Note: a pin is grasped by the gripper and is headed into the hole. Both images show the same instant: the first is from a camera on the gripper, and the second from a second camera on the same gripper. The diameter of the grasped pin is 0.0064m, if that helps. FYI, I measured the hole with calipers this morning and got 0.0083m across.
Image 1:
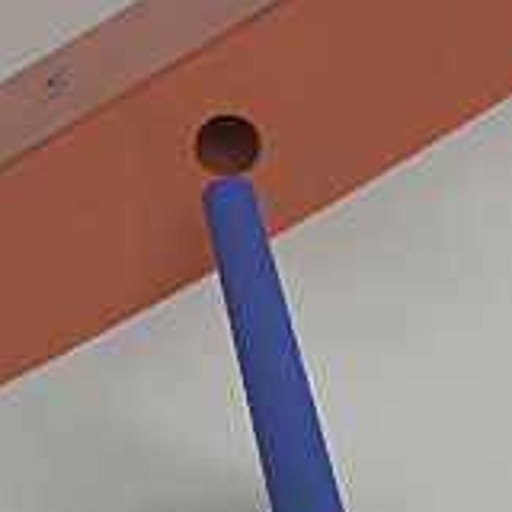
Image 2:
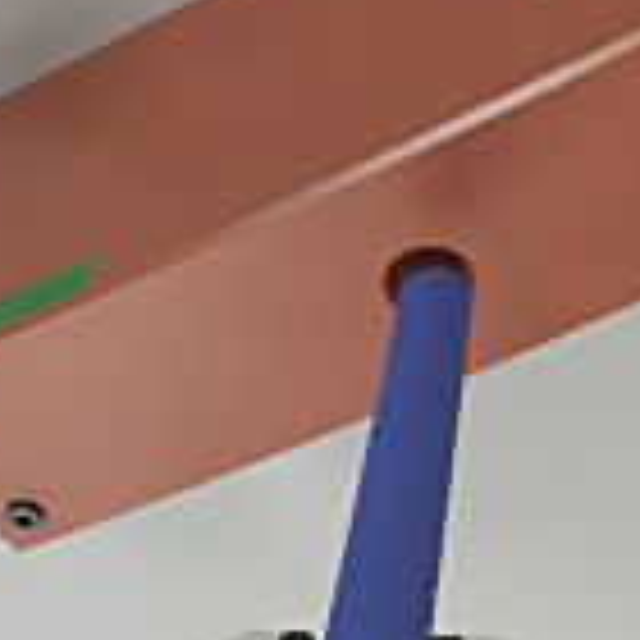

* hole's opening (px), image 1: (227, 146)
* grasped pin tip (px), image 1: (228, 196)
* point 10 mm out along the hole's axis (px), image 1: (233, 174)
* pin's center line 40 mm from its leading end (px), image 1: (290, 443)
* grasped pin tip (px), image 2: (436, 301)
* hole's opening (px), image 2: (430, 283)
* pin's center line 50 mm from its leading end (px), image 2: (381, 616)
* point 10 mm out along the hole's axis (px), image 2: (431, 356)
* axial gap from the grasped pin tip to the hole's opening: 7.2 mm
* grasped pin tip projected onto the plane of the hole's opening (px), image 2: (435, 250)
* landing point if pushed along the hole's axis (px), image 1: (224, 176)
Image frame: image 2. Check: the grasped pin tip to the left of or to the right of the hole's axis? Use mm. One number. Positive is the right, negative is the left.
0.5
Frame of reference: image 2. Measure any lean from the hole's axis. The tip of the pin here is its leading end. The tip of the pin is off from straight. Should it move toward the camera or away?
toward
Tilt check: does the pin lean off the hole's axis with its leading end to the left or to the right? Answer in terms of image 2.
right
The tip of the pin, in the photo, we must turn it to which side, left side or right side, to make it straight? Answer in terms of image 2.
left
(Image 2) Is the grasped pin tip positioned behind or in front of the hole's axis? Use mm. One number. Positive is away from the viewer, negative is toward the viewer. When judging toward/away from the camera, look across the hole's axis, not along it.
-3.9
